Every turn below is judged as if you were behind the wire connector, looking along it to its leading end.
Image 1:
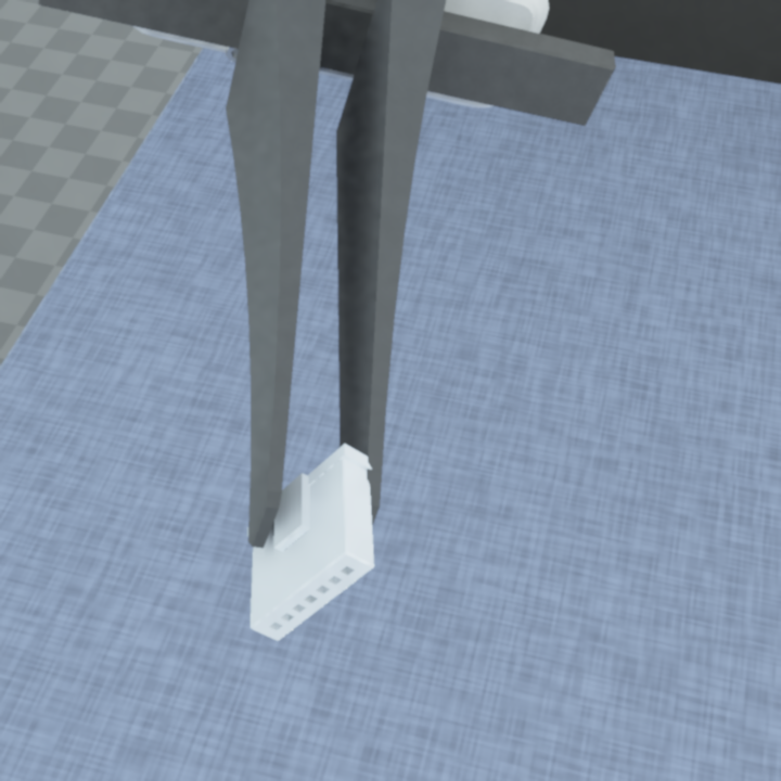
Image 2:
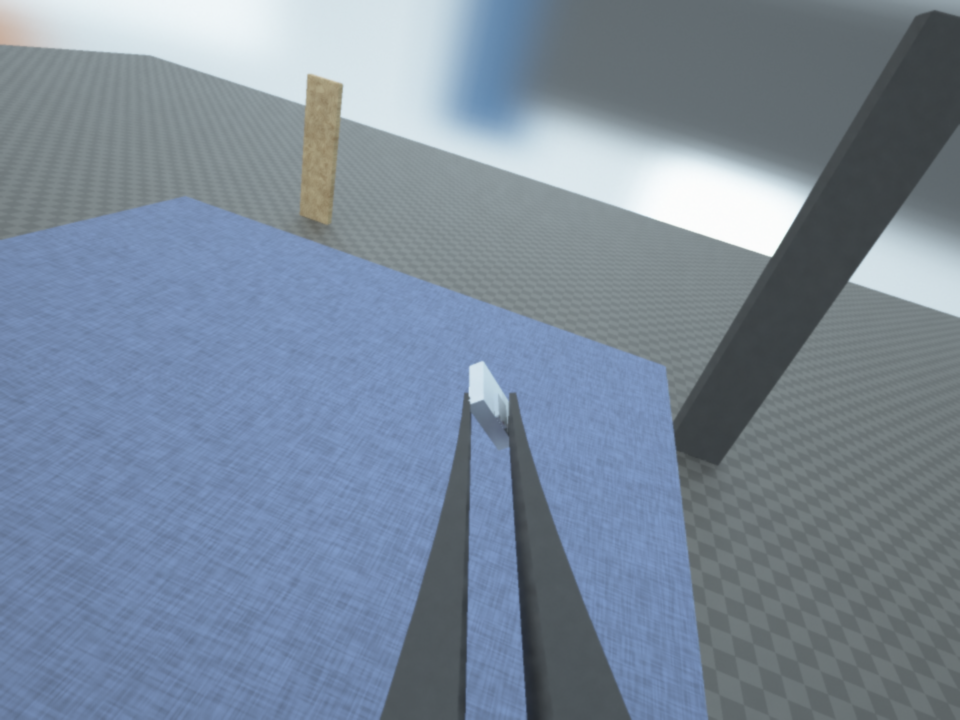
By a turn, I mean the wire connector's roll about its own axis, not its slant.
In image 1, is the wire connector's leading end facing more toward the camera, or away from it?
toward
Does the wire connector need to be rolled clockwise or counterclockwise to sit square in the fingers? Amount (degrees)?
26 deg clockwise
